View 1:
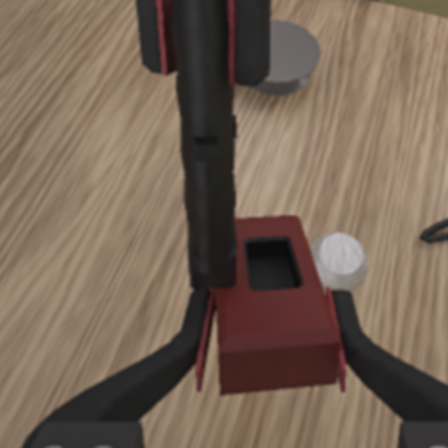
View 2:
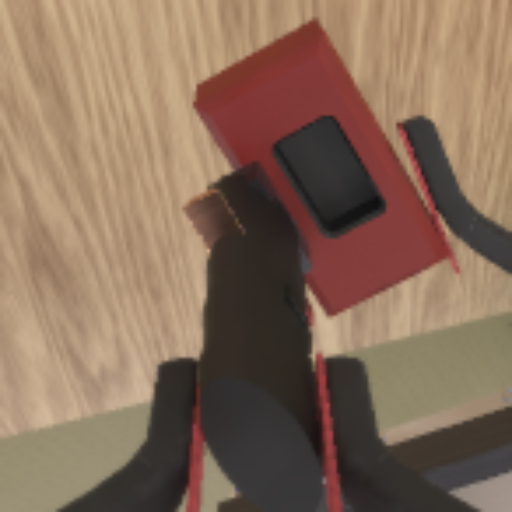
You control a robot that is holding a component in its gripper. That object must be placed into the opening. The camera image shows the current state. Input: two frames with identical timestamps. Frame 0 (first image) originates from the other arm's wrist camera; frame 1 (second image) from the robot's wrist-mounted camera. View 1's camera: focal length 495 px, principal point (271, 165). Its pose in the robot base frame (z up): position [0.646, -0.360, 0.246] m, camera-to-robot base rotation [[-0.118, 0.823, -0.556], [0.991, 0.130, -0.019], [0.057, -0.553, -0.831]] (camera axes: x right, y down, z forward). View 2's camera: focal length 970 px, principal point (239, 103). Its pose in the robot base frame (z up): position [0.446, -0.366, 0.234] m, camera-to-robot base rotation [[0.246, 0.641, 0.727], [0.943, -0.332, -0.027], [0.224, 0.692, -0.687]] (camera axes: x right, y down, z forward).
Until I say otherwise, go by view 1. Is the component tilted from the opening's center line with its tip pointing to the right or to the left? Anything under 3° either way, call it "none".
none
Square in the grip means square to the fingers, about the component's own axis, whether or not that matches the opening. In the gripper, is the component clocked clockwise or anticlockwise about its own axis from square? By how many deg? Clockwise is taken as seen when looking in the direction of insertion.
28° anticlockwise
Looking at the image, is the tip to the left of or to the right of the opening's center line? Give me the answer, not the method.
Left
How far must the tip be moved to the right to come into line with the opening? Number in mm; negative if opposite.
15.6
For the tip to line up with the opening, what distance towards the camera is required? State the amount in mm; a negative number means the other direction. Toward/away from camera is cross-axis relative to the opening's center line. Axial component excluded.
-0.8
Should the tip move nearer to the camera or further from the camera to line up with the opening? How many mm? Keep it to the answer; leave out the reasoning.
0.8 mm further
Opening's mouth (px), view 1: (271, 261)
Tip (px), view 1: (213, 263)
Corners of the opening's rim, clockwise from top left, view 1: (245, 239), (287, 236), (301, 286), (252, 289)
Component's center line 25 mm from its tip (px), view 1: (209, 181)
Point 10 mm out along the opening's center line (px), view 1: (272, 230)
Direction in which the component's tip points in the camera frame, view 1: [-0.02, 0.89, 0.45]
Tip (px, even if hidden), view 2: (258, 215)
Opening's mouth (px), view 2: (329, 178)
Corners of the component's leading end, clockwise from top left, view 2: (207, 186), (258, 160), (308, 243), (258, 268)
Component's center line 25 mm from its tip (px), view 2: (259, 278)
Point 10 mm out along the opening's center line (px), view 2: (333, 200)
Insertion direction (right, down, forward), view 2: [0.01, -0.31, 0.95]
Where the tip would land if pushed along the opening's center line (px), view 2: (258, 215)
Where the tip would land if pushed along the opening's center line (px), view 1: (213, 264)
